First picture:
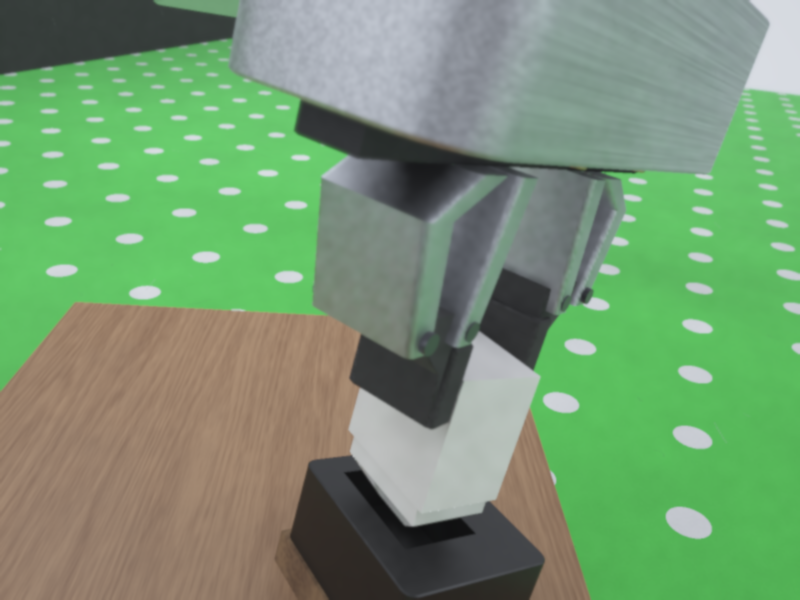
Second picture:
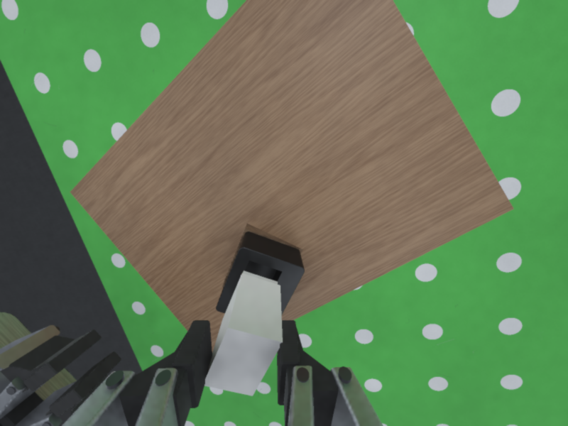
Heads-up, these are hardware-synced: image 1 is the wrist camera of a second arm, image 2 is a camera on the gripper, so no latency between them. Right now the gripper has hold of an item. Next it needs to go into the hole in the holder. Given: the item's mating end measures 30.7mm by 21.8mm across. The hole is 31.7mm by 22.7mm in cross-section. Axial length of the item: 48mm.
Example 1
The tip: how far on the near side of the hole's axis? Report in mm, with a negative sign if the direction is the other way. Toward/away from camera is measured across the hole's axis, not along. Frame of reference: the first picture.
3
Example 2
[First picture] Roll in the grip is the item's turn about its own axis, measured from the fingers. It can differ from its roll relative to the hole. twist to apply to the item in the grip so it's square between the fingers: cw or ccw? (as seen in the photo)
ccw
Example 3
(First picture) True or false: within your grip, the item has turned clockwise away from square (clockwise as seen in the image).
True
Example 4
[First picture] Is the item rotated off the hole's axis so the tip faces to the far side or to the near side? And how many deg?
0 deg
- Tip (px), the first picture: (405, 507)
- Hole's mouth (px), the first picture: (408, 502)
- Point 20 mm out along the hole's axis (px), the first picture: (428, 438)
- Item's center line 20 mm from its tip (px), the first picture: (426, 442)
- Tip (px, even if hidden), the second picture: (253, 286)
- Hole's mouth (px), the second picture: (257, 285)
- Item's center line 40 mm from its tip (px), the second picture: (244, 345)
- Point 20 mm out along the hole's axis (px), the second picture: (254, 309)
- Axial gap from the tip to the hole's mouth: 0 mm
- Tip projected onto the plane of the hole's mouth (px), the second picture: (253, 286)
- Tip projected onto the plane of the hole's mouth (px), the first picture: (405, 507)
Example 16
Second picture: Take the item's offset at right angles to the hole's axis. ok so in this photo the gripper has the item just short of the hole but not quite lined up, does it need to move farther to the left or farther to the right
farther to the right
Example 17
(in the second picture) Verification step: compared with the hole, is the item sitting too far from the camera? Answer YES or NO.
YES
